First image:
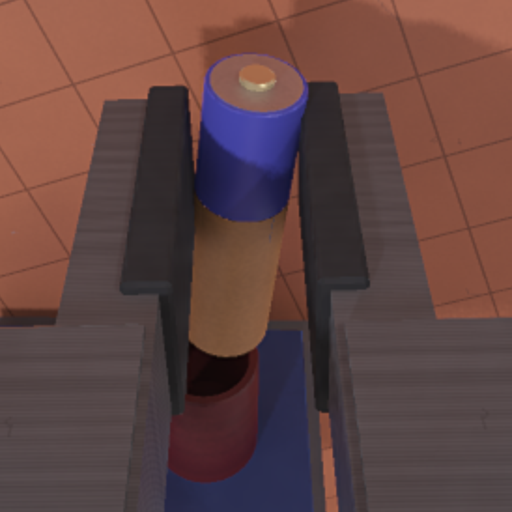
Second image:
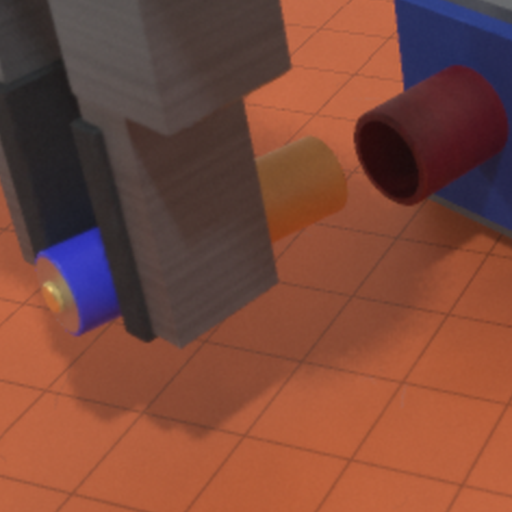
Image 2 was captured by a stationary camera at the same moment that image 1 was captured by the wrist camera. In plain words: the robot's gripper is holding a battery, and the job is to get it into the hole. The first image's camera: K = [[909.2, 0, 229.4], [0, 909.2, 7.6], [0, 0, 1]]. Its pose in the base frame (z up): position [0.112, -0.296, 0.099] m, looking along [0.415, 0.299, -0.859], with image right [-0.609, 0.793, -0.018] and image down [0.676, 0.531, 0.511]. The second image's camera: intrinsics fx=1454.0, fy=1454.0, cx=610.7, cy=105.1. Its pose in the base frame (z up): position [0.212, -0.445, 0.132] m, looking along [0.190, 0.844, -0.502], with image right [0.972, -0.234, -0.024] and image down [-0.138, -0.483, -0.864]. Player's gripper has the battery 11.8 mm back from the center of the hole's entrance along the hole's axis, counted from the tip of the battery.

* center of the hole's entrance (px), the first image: [205, 357]
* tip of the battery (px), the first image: [224, 321]
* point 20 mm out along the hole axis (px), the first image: [203, 276]
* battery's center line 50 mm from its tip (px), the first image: [256, 81]
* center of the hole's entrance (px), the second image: [388, 159]
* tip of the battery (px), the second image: [324, 172]
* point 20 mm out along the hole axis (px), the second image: [303, 210]
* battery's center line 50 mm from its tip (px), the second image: [57, 295]
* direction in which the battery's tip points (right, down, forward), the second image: [0.70, -0.35, 0.62]
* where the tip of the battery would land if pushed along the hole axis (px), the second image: [374, 144]
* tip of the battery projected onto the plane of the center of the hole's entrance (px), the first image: [224, 367]
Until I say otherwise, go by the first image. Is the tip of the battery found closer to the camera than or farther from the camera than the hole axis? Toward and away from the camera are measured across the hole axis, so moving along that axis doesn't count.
closer
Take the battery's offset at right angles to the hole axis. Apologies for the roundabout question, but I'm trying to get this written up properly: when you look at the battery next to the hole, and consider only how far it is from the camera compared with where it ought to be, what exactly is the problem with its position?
It's too close to the camera
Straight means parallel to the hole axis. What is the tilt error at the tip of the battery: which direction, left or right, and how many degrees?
Left, 5.3°
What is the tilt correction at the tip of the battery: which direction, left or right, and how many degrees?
Right, 5.3°
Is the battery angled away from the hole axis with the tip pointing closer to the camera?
no
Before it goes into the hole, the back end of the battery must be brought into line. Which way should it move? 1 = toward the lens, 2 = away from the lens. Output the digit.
2
